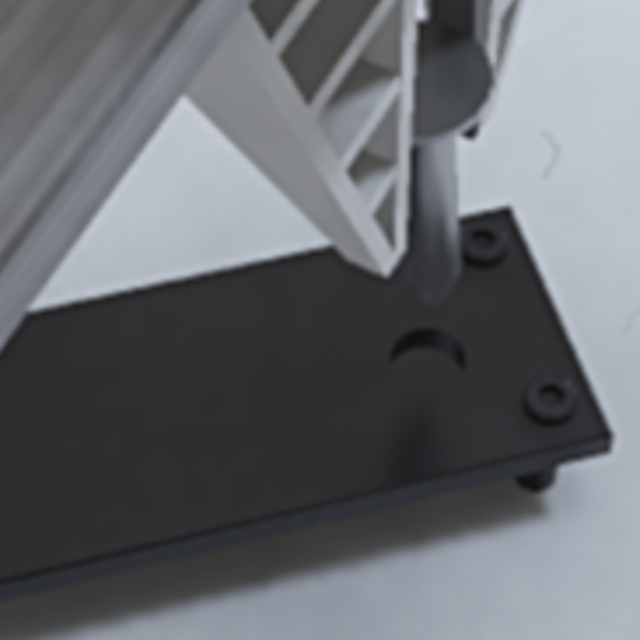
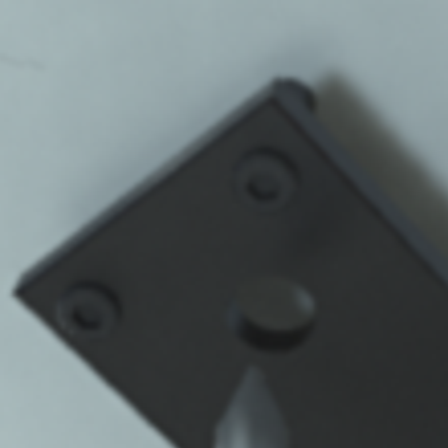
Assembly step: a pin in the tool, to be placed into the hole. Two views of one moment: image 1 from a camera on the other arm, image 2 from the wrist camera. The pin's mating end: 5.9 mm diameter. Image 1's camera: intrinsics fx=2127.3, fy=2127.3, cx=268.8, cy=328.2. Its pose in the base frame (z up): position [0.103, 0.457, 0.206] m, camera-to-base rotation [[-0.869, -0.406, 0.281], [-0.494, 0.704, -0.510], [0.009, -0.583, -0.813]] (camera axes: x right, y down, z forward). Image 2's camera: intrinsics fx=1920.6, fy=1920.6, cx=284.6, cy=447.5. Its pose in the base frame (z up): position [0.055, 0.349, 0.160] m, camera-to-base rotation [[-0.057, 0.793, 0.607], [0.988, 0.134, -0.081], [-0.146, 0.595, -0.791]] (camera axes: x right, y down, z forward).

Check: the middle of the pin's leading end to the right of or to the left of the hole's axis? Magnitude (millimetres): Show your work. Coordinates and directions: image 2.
Tip at (254, 370), hole at (270, 314)
Gap along the axis ≈ 9.1 mm
Pushed straight in, it lands at (269, 314)
Its miss has a component of 1.0 px left
Scale that way ≈ 10.96 px/mm
Offset = 1.0 / 10.96 = 0.1 mm
So: 0.1 mm left
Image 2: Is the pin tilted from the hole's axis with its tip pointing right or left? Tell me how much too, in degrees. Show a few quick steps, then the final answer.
Tip at (254, 370)
10 mm back along its center line: (252, 443)
If it were straight, that would be at (235, 438)
The difference has a component of 18.1 px right
At about 11.98 px/mm, that's 18.1 / 11.98 = 1.5 mm
Its back end leans asin(1.5 / 10) = 9° that way, so its tip points left
So: 9° left
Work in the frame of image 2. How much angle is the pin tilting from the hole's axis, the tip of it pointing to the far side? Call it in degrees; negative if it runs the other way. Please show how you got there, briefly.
If it were straight, the pin would be seen about 36° from end-on
It's seen about 37° from end-on
Its back end leans 37 - 36 = 1° to the far side, so its tip points to the near side
So: -1
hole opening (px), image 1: (428, 358)
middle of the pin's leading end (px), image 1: (434, 309)
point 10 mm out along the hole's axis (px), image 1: (434, 304)
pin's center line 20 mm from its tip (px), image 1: (428, 208)
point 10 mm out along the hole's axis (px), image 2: (253, 376)
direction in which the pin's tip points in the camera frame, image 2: [0.00, -0.64, 0.77]
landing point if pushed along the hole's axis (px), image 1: (428, 357)
